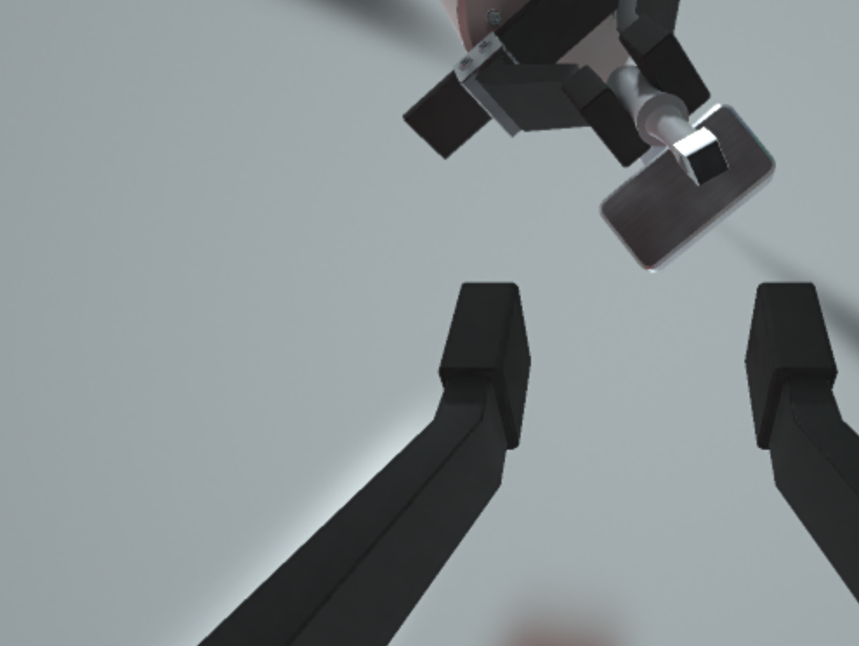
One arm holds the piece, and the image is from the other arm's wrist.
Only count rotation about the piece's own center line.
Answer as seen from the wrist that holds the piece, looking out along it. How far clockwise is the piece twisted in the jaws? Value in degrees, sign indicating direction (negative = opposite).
-11.0
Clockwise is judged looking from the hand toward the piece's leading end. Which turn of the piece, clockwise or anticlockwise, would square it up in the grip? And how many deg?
clockwise, 11.0°
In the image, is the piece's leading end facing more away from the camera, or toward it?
toward
